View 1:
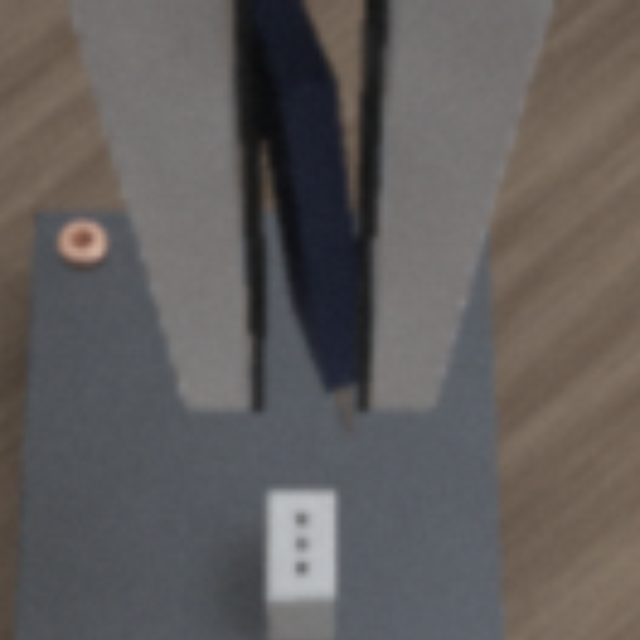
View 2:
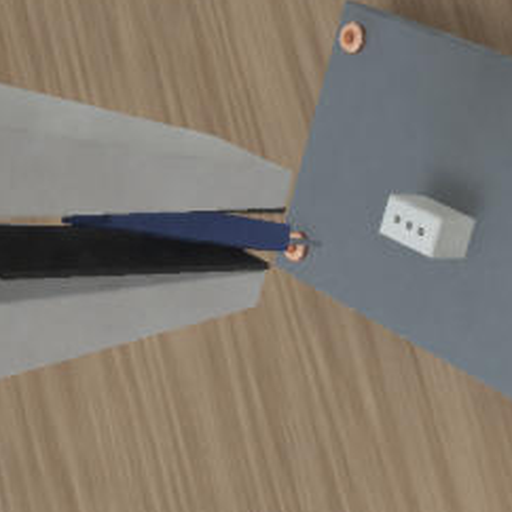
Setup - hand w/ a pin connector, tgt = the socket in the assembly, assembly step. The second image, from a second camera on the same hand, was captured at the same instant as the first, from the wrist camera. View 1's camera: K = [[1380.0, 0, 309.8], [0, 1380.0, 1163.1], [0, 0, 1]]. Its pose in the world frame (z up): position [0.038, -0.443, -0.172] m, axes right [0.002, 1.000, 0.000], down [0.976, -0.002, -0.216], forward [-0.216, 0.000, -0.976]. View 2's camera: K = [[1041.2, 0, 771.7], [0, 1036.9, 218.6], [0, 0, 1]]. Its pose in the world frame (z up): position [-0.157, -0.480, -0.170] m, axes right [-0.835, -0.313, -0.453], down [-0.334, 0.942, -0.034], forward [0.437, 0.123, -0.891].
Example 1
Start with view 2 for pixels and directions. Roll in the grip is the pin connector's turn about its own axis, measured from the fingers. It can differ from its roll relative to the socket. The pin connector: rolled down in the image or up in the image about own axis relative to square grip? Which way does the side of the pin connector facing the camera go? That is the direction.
up
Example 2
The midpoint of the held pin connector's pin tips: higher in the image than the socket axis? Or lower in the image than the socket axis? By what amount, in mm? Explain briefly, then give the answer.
Tip at [306, 243], socket at [408, 225]
Gap along the axis ≈ 16.8 mm
Pushed straight in, it lands at [402, 245]
Its miss has a component of 20.1 px down in the image
Scale that way ≈ 6.69 px/mm
Offset = 20.1 / 6.69 = 3.0 mm
So: lower, 3.0 mm
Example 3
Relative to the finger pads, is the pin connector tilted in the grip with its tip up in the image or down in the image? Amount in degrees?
down, 7°
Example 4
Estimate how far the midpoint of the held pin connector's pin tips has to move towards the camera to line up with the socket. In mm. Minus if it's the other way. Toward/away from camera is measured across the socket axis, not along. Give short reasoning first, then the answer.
View 2: tip at [306, 243], socket at [408, 225]
View 1: tip at [339, 406], socket at [301, 542]
Let g be the gap along the axis, d the offset away from view 2's camera, and s the offset downward in view 2
s ≈ 3.0 mm
In view 2 it looks 12.9 mm out along the axis: 0.72 g + 0.69 d - 0.01 s = 12.9
In view 1 it looks 9.9 mm out along the axis: 0.6 g - 0.76 d + 0.25 s = 9.9
Solving: g = 16.8 mm, d = 1.2 mm
So: 1.2
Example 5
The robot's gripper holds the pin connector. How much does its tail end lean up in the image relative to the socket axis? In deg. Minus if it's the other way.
7
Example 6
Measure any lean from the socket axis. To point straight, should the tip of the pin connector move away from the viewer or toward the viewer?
toward
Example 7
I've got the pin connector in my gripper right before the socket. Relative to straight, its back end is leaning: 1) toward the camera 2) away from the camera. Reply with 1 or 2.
1
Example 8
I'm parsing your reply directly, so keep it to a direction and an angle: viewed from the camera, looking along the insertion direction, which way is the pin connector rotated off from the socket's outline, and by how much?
counterclockwise 18°
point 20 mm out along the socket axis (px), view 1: [299, 374]
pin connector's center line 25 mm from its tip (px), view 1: [297, 107]
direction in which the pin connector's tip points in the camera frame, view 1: [0.13, 0.22, 0.97]
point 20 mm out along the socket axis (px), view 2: [292, 220]
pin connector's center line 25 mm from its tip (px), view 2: [126, 215]
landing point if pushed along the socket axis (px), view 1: [336, 543]
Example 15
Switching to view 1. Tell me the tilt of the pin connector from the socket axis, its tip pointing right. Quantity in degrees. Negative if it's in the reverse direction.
7
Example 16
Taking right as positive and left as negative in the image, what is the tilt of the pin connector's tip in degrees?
7°
